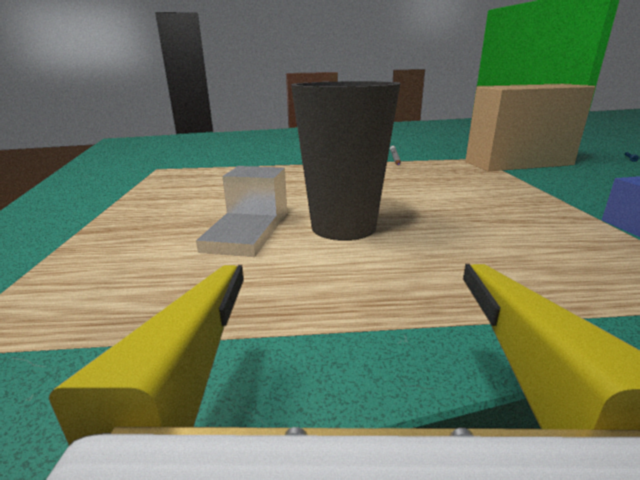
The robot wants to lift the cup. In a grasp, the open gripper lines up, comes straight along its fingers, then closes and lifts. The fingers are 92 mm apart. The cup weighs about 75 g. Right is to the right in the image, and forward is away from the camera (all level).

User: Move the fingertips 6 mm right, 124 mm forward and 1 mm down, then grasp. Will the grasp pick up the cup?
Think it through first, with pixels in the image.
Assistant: Open fingertips: (283, 186) and (412, 185)
Their height above the table: 43 mm
Way in: clear.
The fingers overlap it by 5 mm from their tips.
They meet a corner or a slope.
That's too steep for friction to hold.
Answer: No
